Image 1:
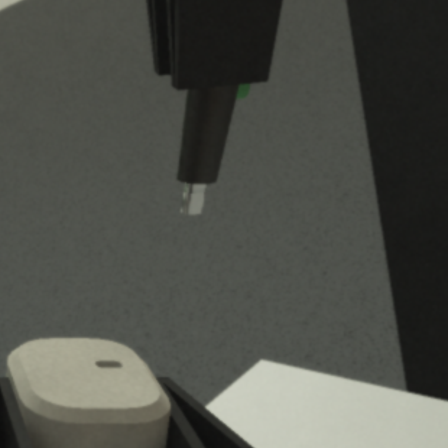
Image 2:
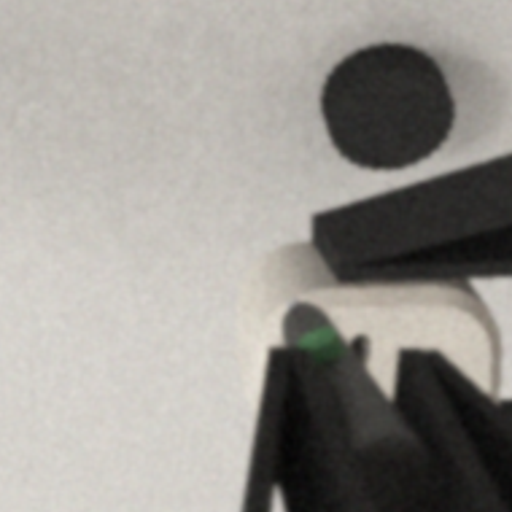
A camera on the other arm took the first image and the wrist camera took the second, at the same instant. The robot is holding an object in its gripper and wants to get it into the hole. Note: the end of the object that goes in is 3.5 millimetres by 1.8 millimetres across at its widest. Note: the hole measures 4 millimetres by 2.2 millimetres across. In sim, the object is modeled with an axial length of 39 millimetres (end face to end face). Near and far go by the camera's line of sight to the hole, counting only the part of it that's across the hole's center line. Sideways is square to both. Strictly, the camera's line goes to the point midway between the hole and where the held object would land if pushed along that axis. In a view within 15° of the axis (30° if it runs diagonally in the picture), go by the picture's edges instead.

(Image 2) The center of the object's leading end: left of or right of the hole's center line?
Left
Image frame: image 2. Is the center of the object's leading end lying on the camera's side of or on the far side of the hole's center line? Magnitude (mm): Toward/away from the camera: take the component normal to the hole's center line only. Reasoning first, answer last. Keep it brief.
Image 2: leading end at [297, 314], hole at [361, 352]
Image 1: leading end at [191, 212], hole at [109, 364]
Let g be the gap along the axis, d the offset away from image 2's camera, and s the offset to the right in image 2
s ≈ -4.2 mm
In image 2 it looks -5.7 mm out along the axis: 0.45 g + 0.89 d + 0.02 s = -5.7
In image 1 it looks 24.9 mm out along the axis: 0.91 g - 0.27 d - 0.32 s = 24.9
Solving: g = 20.9 mm, d = -16.9 mm
So: Camera's side, 16.9 mm
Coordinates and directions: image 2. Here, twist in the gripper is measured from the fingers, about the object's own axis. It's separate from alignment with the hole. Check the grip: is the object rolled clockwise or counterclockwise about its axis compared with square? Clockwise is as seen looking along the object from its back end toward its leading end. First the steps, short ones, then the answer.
Across its leading end, its midline runs from [289, 318] to [306, 310]
Square in the fingers, that would run from [288, 314] to [307, 314]
So it's rolled about 26° counterclockwise
So: Counterclockwise
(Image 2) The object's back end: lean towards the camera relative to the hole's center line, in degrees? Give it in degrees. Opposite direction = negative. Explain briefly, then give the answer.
Leading end at [297, 314]
30 mm back along its center line: [370, 444]
If it were straight, that would be at [361, 460]
The difference has a component of 10.9 px towards the camera
At about 11.27 px/mm, that's 10.9 / 11.27 = 1.0 mm
Its back end leans asin(1.0 / 30) = 2° that way, so its leading end points away from the camera
So: 2
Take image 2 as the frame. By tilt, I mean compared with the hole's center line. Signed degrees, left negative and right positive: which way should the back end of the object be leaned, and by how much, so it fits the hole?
-2°
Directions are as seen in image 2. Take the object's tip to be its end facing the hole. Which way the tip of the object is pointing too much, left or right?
It points too much to the left.
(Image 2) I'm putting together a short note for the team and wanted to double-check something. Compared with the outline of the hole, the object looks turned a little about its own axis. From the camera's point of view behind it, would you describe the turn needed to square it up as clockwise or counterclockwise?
Clockwise
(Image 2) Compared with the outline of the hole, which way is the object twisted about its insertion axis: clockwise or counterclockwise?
It's twisted counterclockwise.
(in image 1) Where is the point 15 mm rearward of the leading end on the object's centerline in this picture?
[207, 118]
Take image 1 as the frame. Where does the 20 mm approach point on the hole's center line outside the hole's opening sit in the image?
[121, 240]
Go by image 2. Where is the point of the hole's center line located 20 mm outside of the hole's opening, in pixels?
[402, 436]
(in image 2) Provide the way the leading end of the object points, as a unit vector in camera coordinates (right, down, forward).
[-0.01, -0.22, 0.98]
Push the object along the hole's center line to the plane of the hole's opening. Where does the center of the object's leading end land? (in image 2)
[264, 236]
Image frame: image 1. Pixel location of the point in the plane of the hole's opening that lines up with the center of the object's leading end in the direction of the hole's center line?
[176, 335]
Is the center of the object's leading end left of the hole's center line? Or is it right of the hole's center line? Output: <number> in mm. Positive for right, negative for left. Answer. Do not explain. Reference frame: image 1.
9.6
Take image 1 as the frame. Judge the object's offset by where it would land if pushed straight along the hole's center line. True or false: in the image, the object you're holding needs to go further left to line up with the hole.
True
